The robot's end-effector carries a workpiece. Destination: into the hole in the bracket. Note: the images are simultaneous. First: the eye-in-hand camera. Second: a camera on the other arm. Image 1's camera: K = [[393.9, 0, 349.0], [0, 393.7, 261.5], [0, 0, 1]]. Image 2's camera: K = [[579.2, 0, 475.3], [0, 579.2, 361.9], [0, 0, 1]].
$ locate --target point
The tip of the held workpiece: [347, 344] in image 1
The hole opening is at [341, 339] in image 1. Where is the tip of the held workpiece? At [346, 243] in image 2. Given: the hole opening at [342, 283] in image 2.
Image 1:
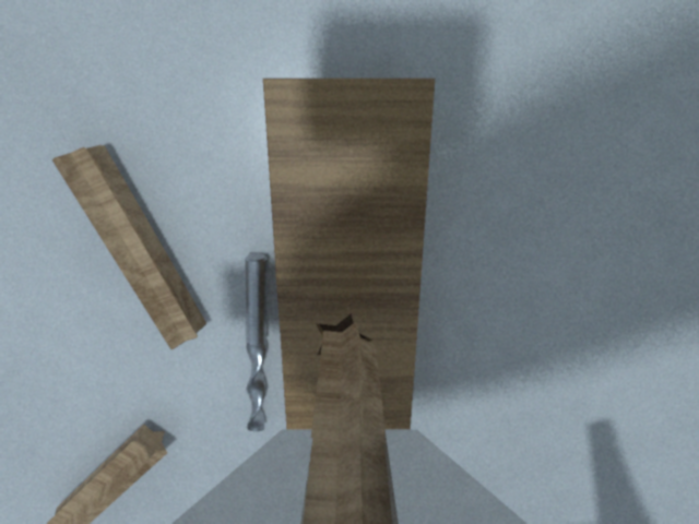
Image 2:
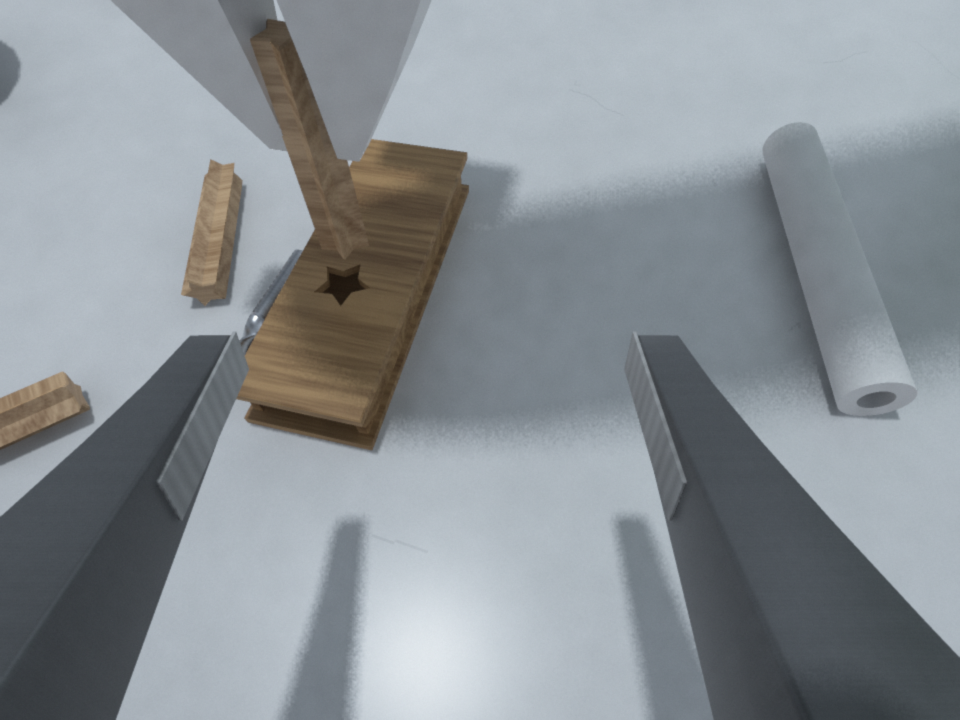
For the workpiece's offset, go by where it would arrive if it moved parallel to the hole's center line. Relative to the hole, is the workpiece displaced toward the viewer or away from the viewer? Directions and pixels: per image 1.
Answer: Toward the viewer

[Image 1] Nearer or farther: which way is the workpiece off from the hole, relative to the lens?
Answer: Nearer

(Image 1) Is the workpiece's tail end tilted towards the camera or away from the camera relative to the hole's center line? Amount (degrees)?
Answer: 0.2° towards
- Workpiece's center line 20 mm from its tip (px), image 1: [346, 394]
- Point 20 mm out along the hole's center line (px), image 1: [339, 381]
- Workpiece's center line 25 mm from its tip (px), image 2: [326, 177]
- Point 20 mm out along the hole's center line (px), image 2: [327, 238]
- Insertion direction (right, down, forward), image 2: [0.03, 0.54, 0.84]
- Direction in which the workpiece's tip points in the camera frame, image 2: [0.03, 0.54, 0.84]
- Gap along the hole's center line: 12.3 mm
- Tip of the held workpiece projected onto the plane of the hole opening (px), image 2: [354, 270]
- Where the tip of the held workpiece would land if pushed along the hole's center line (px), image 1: [347, 322]

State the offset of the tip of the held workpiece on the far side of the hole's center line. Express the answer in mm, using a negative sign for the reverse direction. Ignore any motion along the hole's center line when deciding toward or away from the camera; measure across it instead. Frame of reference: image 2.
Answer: 4.0

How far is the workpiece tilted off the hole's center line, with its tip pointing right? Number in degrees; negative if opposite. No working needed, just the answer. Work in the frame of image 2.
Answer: -0.1
